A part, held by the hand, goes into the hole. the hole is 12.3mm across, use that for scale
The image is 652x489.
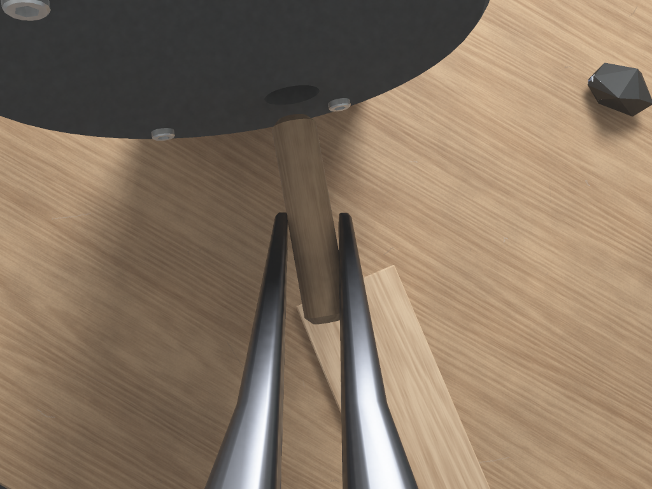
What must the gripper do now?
It's lined up and straight, so guide it straight in.
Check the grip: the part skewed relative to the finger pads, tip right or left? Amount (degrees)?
10° left
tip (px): x=292, y=118
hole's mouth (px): x=292, y=95
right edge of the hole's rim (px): x=319, y=90
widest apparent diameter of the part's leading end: 30 px
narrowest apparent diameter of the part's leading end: 8 px
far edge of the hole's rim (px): x=293, y=103
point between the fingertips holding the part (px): x=313, y=218
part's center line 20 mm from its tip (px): x=308, y=207
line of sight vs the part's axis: 75°
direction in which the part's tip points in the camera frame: [-0.17, -0.98, 0.05]
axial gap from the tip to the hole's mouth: 5.2 mm
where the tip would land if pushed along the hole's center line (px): x=288, y=96
